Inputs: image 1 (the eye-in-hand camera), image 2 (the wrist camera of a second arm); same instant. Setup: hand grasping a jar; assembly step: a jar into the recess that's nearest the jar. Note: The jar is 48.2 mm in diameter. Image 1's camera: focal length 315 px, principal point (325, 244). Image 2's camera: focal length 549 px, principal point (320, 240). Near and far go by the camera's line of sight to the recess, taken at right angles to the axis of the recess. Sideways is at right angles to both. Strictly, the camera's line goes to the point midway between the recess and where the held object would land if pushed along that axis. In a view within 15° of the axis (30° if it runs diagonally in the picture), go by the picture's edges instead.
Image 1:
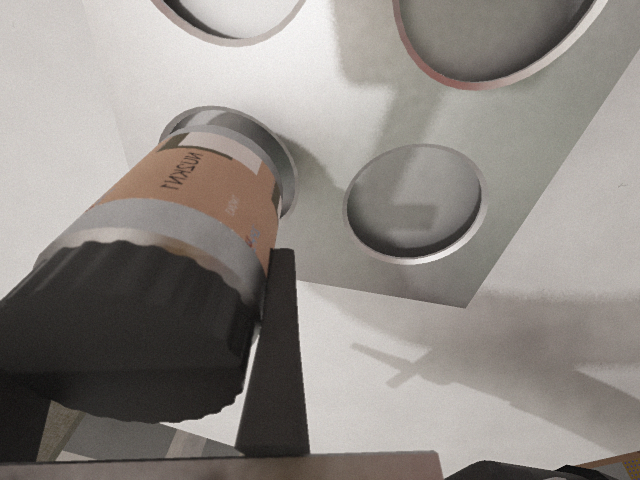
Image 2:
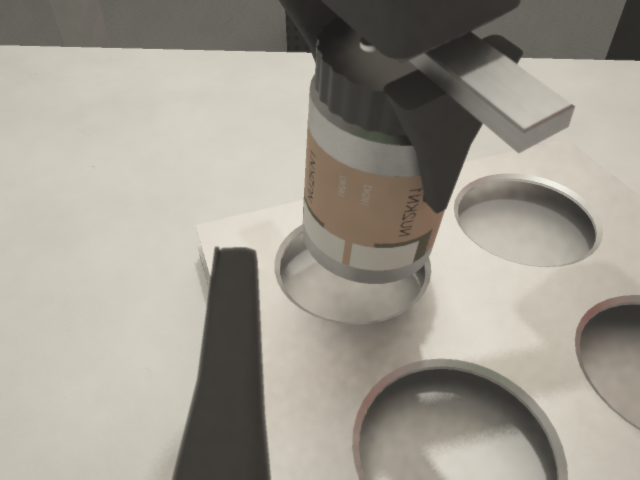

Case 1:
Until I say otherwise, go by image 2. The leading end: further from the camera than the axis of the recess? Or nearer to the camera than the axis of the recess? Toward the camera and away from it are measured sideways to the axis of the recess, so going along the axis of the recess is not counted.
further

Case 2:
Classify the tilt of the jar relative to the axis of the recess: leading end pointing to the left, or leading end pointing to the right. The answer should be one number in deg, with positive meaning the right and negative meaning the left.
-4.4

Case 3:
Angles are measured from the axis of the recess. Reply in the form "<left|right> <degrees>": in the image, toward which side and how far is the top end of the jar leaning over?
right 4.4

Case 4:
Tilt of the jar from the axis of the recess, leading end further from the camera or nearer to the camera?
further

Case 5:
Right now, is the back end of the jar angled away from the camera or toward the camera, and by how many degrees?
Toward the camera, 4.8 degrees
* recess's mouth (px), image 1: (228, 180)
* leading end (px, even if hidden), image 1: (220, 187)
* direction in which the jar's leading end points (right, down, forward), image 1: [-0.02, -0.61, 0.79]
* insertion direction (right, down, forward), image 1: [0.09, -0.63, 0.77]
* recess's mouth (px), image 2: (352, 262)
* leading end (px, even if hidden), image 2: (367, 235)
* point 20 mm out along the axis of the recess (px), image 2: (354, 223)
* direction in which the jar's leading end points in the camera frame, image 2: [-0.06, 0.66, 0.74]
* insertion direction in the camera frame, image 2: [0.01, 0.73, 0.68]
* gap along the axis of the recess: 14 mm
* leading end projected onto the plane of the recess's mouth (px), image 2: (365, 262)
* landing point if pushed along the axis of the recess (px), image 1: (231, 171)

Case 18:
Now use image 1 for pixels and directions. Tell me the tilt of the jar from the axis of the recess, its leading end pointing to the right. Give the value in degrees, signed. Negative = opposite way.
-4.3

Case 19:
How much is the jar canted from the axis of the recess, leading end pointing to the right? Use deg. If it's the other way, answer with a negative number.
-4.3
